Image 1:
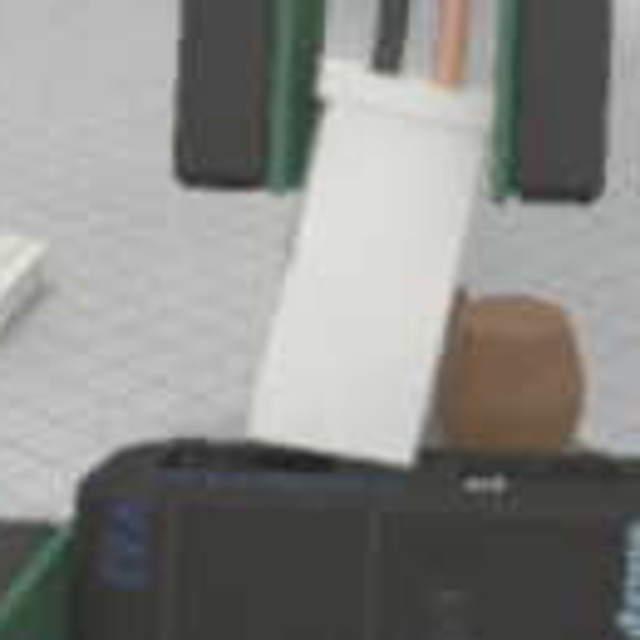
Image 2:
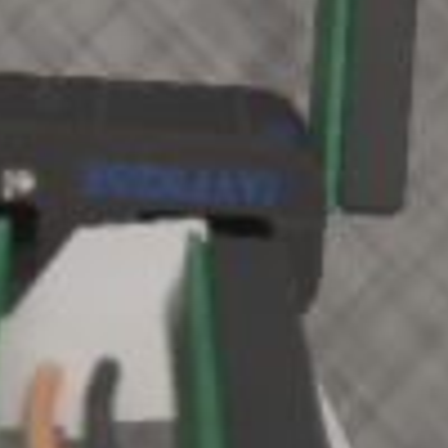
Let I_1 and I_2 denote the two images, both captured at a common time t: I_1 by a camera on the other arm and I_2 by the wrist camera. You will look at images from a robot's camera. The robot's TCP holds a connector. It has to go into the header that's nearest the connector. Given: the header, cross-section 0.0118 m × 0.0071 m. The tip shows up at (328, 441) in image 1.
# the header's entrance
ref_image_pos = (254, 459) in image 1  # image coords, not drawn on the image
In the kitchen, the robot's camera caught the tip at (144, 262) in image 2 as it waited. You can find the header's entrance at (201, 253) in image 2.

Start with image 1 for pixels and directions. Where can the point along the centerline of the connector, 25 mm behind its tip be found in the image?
(412, 87)
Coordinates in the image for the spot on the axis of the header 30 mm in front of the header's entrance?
(277, 21)
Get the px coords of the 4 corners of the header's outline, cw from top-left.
(154, 467), (178, 446), (347, 452), (333, 473)
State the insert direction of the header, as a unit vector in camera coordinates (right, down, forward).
[-0.04, 1.00, -0.05]
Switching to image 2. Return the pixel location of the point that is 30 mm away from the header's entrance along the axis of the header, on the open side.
(218, 420)
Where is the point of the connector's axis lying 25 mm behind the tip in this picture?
(79, 370)
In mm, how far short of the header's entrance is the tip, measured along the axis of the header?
1.3 mm
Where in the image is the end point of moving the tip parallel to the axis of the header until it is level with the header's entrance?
(144, 256)
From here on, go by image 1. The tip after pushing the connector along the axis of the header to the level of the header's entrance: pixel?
(327, 460)
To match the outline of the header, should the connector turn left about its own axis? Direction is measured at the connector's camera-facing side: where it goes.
Yes
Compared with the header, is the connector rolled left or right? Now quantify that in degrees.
Right, 12 deg
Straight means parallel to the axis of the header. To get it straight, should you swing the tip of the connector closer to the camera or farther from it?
closer
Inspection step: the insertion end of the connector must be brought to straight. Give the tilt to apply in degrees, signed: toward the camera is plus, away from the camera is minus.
5°
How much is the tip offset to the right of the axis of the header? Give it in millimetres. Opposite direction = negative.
4.9
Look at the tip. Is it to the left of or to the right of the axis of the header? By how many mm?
Right, 4.9 mm
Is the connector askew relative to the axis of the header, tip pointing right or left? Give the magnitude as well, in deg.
Left, 10 deg
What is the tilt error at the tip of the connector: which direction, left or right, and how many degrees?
Left, 10°
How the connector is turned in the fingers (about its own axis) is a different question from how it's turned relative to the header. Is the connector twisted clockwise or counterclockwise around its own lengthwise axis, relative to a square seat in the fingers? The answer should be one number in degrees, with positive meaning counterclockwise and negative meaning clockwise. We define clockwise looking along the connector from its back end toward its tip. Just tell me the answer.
11
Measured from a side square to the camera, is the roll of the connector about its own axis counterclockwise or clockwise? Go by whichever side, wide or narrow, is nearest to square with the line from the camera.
Counterclockwise
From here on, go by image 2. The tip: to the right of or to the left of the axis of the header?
Left
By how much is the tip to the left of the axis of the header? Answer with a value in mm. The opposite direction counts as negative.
4.9
